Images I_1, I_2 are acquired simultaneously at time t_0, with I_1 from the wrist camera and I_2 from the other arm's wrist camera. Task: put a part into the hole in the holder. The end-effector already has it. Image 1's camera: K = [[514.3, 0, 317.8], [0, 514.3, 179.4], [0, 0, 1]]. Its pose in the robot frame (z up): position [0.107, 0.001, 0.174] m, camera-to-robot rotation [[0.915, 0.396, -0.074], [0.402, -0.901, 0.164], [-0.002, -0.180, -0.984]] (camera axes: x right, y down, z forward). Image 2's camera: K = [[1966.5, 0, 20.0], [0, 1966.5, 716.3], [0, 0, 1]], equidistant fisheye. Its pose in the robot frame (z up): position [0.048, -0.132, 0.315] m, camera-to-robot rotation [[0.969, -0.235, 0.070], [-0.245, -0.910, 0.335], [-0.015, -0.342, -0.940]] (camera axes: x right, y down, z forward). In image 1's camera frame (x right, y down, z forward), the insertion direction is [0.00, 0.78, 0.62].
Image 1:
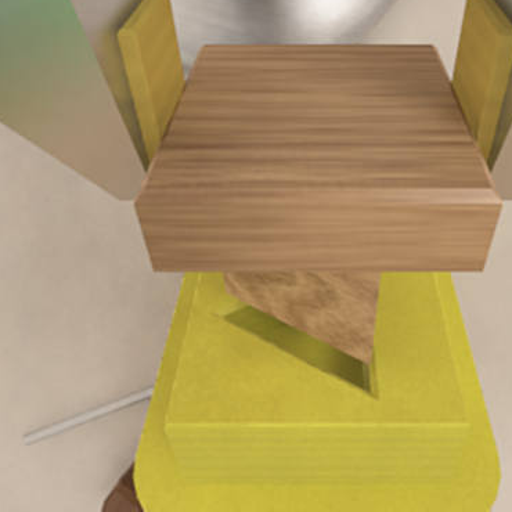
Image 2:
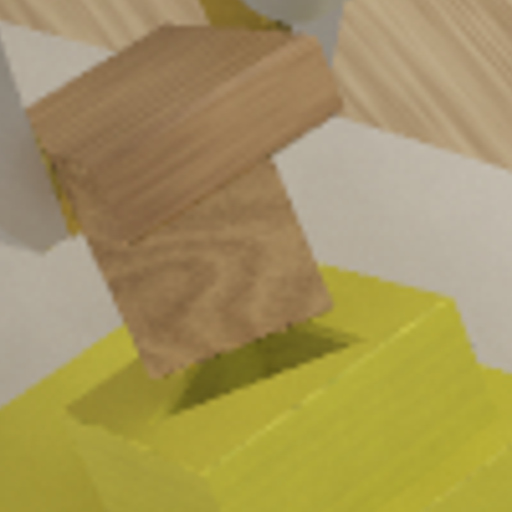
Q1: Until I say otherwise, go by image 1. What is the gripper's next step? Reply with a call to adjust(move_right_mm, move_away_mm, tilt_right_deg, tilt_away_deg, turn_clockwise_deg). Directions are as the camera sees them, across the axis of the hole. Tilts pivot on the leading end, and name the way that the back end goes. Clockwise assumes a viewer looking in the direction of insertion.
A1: adjust(-0.2, 0.1, 0, 0, 0)
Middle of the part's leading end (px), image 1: (318, 295)
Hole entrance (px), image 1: (317, 312)
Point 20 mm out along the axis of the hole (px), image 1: (316, 228)
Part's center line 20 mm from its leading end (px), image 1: (318, 205)
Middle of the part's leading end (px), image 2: (238, 324)
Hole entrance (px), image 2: (249, 353)
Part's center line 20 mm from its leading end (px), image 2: (183, 198)
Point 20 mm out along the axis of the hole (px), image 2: (194, 229)
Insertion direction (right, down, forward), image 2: [0.42, 0.74, 0.52]
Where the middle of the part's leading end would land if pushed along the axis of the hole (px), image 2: (251, 353)
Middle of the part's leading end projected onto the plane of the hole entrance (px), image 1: (318, 313)
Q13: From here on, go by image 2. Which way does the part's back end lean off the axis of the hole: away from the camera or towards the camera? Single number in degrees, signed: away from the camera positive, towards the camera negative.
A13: 0
